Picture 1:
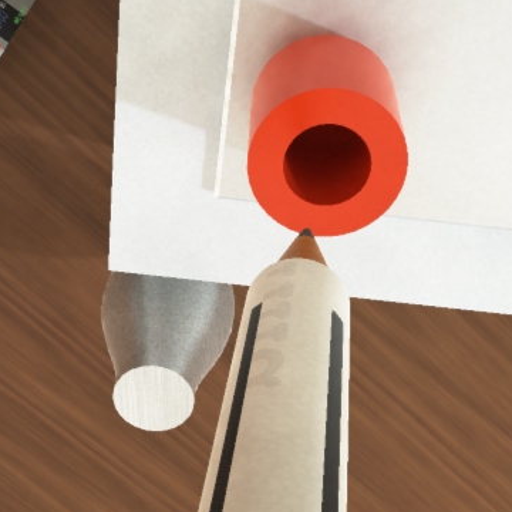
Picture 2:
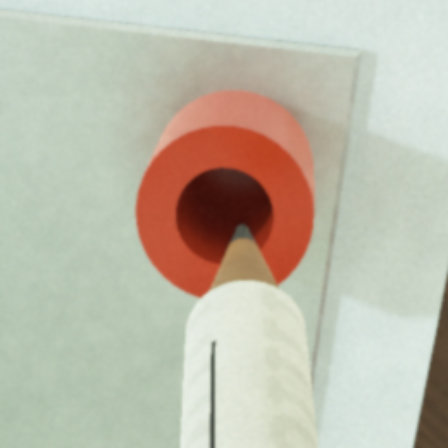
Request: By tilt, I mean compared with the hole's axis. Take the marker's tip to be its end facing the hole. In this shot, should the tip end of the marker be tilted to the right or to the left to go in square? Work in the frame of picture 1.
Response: It should be tilted to the left.
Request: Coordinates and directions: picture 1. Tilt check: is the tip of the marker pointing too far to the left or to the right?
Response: right
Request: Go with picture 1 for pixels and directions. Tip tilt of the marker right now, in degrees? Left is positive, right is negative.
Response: -3°
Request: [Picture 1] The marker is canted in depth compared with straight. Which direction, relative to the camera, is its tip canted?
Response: Away from the camera
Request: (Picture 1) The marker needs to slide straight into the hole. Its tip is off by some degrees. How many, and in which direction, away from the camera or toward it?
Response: 8 degrees, away from the camera.
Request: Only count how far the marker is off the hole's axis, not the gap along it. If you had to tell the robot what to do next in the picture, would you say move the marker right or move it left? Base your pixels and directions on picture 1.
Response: I'd say move it right.
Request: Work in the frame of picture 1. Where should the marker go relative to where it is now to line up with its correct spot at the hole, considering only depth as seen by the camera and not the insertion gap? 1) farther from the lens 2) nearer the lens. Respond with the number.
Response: 2
